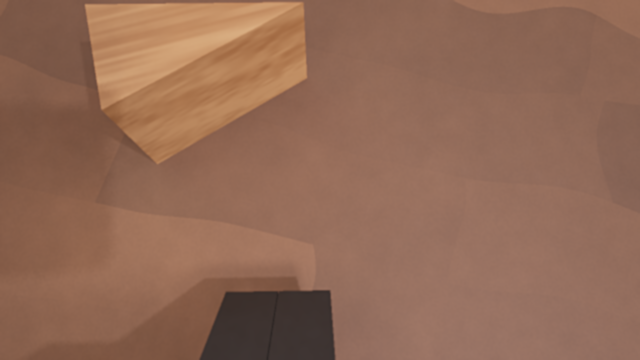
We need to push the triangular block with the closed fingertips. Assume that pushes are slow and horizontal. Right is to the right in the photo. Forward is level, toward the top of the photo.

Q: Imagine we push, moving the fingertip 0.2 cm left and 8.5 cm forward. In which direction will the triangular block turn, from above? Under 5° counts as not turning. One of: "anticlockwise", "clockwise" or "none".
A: anticlockwise

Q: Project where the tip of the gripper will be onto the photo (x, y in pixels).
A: [283, 55]

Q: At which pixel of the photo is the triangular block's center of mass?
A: [186, 76]
